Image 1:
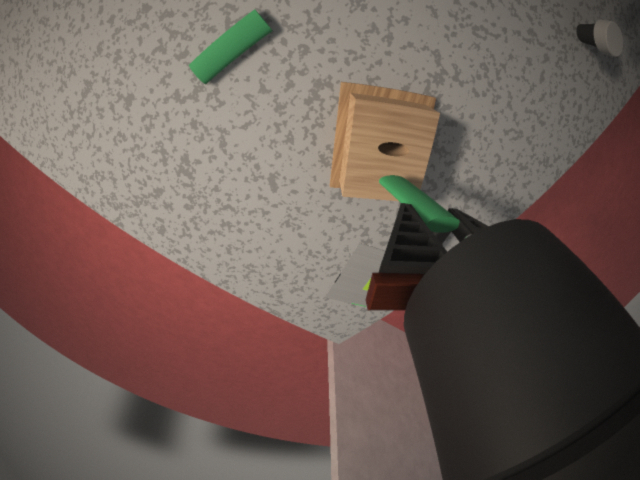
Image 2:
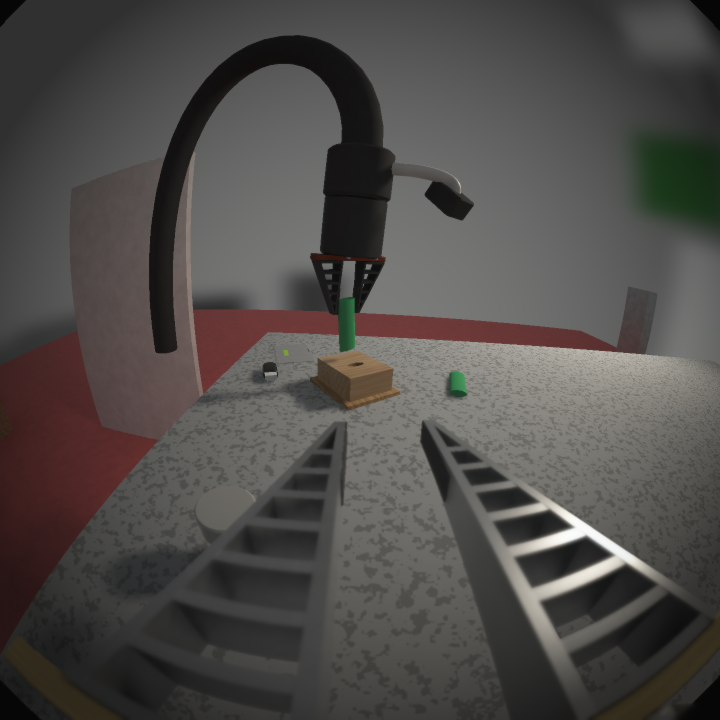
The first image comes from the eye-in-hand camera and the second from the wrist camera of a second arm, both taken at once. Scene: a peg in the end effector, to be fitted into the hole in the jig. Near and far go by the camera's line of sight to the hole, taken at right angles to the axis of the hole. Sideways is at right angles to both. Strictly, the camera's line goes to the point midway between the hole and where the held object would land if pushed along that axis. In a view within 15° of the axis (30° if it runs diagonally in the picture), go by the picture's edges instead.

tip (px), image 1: (393, 181)
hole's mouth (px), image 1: (393, 149)
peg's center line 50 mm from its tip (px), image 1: (432, 214)
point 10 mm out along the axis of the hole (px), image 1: (397, 154)
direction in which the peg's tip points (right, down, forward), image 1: [-0.17, -0.50, 0.85]
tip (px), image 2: (347, 348)
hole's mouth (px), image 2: (355, 364)
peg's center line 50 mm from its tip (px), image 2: (346, 308)
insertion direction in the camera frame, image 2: [-0.05, 0.95, 0.32]
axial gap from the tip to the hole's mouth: 14 mm
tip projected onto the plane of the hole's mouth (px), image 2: (347, 359)
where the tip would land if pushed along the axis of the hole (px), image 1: (388, 172)
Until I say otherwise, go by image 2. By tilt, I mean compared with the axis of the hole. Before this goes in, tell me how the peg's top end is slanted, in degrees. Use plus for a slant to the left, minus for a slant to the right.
+3°
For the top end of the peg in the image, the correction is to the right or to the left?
right
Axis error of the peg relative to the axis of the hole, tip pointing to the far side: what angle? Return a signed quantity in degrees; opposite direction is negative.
12
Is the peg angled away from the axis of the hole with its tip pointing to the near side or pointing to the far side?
far side
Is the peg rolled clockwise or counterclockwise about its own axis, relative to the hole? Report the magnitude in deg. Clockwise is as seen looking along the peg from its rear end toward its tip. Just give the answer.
0°
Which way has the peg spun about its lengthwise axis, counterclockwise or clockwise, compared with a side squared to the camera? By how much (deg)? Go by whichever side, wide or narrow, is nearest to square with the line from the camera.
counterclockwise, 32°
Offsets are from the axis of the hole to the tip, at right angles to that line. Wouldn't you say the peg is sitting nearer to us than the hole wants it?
No
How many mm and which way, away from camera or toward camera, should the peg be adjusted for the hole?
15 mm toward the camera.
